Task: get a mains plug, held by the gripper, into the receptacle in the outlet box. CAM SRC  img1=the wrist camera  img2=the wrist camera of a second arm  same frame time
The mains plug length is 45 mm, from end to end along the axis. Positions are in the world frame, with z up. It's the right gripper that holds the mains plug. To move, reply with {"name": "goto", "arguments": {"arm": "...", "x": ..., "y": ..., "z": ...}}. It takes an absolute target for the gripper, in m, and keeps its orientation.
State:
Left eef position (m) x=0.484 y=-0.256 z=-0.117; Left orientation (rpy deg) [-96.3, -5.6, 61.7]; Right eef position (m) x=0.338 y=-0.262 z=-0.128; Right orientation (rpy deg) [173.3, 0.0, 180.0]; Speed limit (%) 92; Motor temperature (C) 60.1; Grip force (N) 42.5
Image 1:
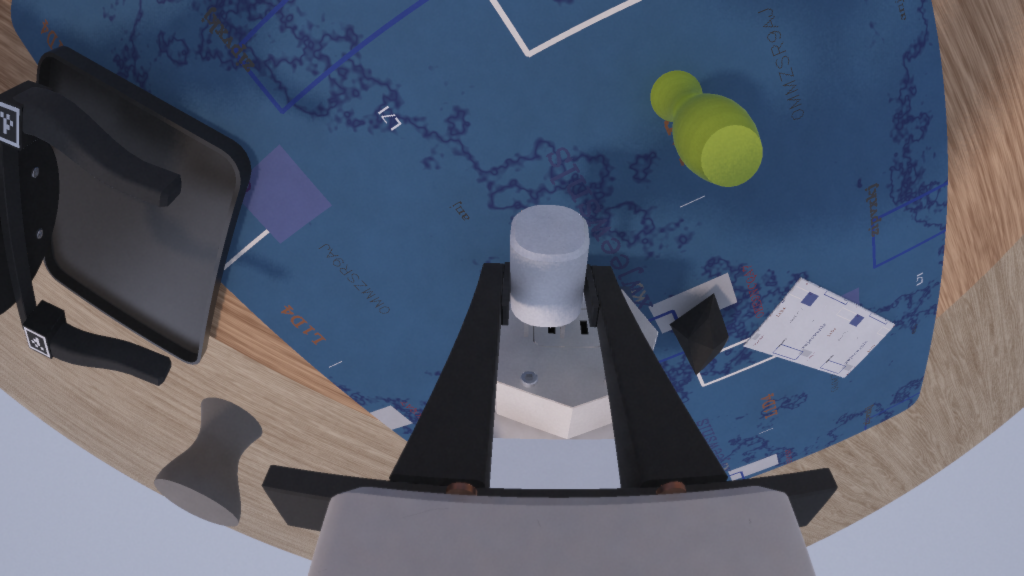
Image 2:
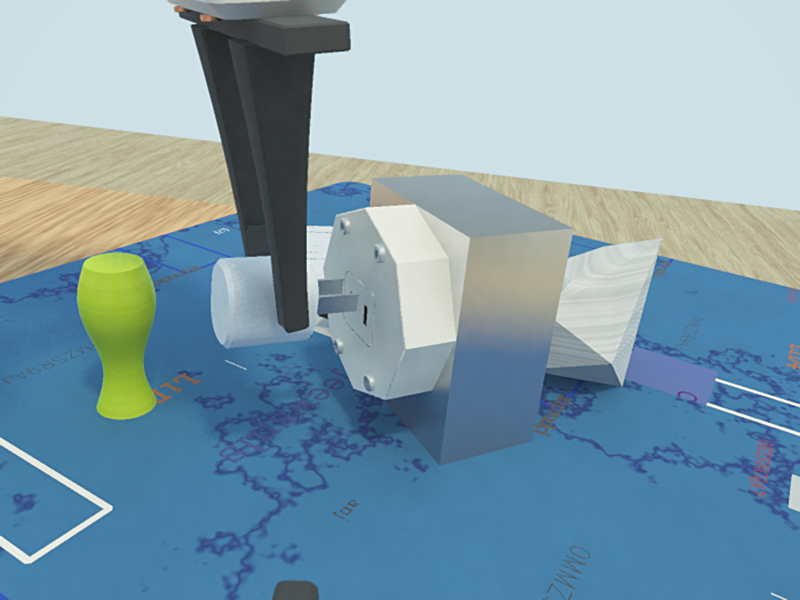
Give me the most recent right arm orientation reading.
[173.3, 0.0, 180.0]

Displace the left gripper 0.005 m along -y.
{"name": "goto", "arguments": {"arm": "left", "x": 0.484, "y": -0.261, "z": -0.117}}
